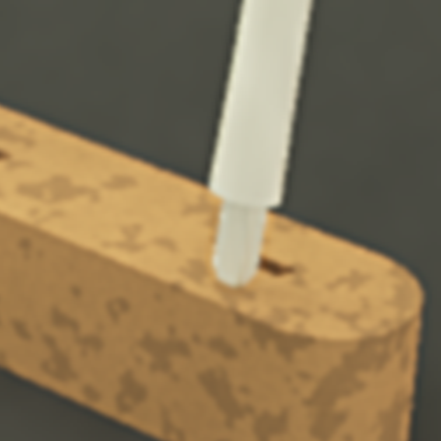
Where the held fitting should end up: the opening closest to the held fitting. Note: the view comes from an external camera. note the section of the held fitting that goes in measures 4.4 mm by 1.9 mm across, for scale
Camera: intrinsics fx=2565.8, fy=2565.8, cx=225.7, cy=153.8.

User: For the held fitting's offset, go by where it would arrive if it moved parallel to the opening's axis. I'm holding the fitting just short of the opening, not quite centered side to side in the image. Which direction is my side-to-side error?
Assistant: Leftward.

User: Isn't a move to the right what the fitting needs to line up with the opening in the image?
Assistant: Yes

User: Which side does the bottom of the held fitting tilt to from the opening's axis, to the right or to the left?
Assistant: left

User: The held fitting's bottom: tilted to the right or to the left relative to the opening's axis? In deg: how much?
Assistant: left, 5°

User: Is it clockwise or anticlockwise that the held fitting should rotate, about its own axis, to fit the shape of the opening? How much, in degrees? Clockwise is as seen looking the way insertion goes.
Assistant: Hard to tell from this view: probably between 22° clockwise and 13° anticlockwise. I'd look again from closer, or from another side.

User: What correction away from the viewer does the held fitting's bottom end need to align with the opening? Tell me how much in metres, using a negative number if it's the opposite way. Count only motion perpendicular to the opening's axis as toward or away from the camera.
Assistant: +0.0039

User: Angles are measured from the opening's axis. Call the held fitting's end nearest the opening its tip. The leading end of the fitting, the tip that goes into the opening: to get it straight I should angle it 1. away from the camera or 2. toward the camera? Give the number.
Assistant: 1
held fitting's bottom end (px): [229, 281]
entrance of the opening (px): [269, 266]
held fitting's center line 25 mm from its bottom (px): [273, 27]
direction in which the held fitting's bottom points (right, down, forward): [-0.16, 0.93, 0.32]

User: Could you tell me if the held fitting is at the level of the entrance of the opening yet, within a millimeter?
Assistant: yes
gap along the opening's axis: 0.0003 m
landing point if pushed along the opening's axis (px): [229, 284]
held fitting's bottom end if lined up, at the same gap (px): [269, 263]
